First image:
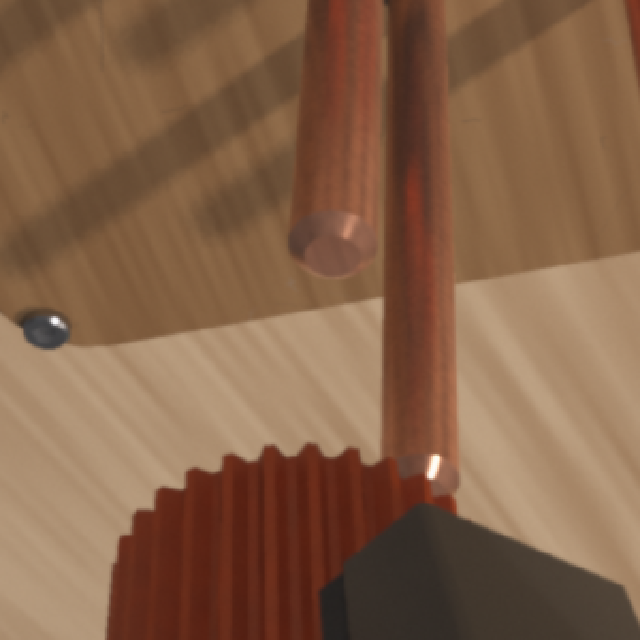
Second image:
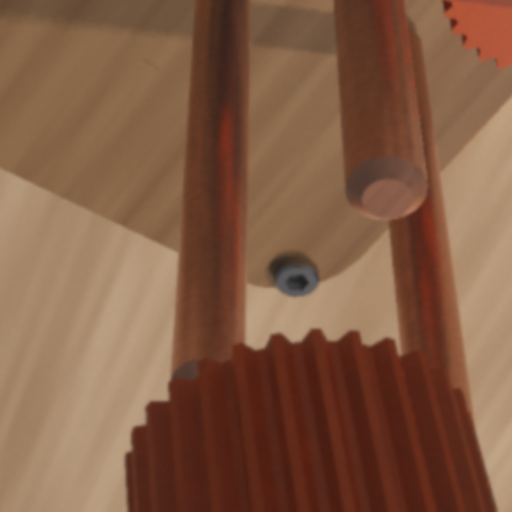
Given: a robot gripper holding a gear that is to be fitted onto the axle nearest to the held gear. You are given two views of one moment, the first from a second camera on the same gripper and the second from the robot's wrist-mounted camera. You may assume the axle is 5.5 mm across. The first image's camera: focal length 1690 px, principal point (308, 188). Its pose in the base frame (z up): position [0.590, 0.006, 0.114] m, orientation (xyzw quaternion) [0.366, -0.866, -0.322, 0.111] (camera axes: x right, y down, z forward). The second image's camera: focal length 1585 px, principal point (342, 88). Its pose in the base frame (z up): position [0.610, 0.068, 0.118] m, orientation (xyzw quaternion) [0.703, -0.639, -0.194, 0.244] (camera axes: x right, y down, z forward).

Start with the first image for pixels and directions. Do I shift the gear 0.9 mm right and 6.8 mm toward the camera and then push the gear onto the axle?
No. Swing the gear's tail end 4° left and 5° away from the camera, pivoting on its leading end. Then make that move, and guide it straight on.
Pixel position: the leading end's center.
(298, 578)
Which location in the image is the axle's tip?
(332, 256)
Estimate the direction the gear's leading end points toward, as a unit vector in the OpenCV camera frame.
[-0.03, -0.58, 0.82]
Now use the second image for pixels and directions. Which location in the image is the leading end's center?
(300, 453)
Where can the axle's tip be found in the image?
(387, 199)
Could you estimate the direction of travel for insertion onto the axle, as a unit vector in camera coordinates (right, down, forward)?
[-0.04, -0.59, 0.81]
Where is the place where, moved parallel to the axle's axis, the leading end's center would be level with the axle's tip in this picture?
(295, 240)
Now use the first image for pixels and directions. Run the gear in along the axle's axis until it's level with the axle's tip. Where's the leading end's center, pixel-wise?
(312, 337)
